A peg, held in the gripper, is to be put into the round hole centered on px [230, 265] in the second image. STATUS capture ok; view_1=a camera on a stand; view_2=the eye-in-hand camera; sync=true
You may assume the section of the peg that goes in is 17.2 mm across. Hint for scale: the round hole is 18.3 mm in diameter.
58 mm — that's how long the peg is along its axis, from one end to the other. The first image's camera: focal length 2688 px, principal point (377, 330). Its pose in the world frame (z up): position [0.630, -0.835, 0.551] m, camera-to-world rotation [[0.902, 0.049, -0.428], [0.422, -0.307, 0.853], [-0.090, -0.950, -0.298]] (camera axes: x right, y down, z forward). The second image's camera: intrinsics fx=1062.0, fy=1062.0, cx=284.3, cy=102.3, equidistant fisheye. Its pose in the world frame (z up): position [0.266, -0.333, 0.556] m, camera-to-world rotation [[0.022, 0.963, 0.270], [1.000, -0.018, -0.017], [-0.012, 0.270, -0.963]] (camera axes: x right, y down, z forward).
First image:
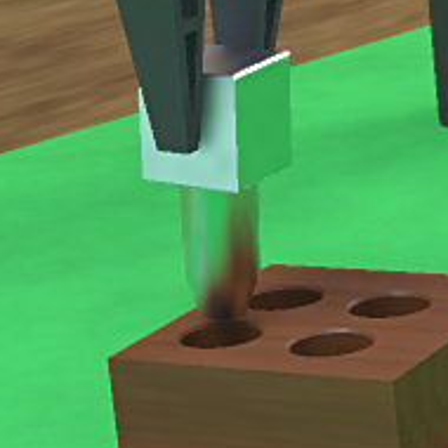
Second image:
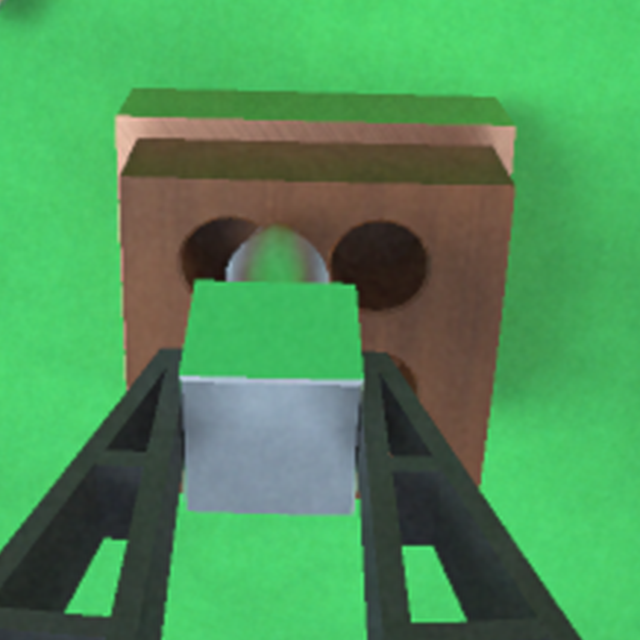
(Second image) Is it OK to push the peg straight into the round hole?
Not yet. Tilt the peg's back end 5° toward the viewer, pivoting on its tip. Shift the peg 8.4 mm to the left and 5.0 mm away from the viewer. Then slide it straight in.
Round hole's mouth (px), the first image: (221, 334)
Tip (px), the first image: (223, 311)
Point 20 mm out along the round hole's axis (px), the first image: (211, 246)
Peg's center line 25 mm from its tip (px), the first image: (219, 204)
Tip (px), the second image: (278, 249)
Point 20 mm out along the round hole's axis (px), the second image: (223, 314)
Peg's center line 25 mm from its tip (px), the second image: (275, 323)
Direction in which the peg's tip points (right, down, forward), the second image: [0.01, -0.35, 0.94]
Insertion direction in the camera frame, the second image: [0.01, -0.27, 0.96]
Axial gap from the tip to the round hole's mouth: 2.2 mm
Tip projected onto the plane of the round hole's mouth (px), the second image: (278, 244)
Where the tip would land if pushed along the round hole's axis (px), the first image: (224, 321)

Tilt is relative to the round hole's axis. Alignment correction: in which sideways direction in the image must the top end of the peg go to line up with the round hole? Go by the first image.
Left

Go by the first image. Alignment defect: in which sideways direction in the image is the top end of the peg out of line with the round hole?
Right
